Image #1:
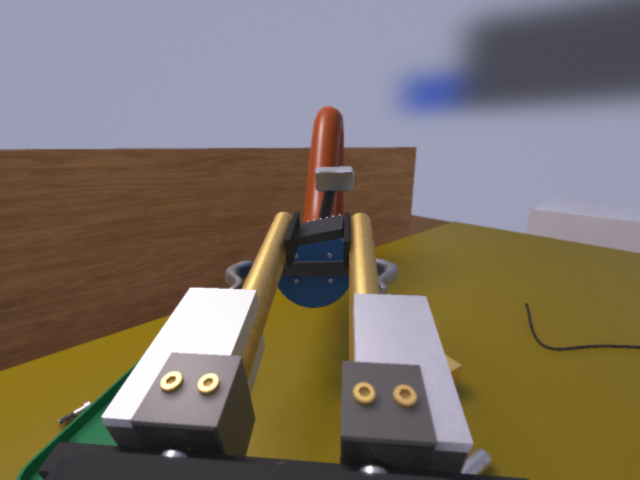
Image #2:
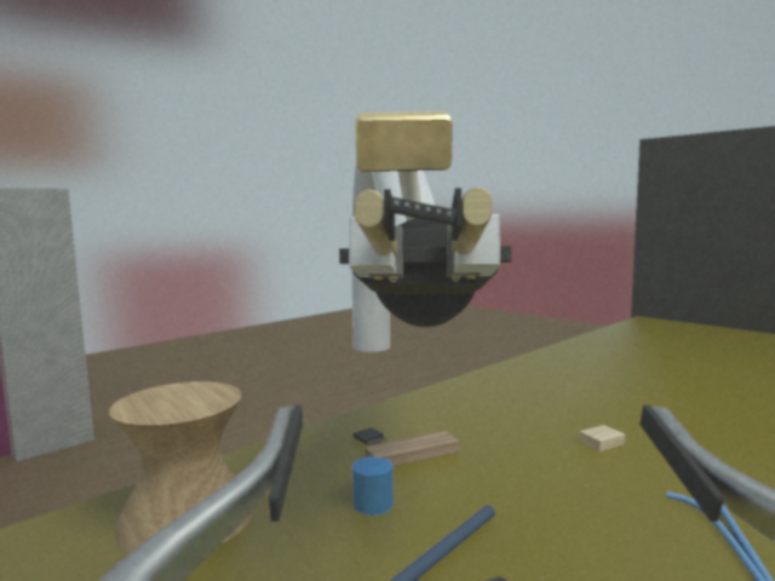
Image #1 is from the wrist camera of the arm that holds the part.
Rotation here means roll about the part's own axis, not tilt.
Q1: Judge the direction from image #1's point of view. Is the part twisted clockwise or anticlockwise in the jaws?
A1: Anticlockwise

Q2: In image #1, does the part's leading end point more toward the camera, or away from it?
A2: Away

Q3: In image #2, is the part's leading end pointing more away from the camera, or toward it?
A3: Toward
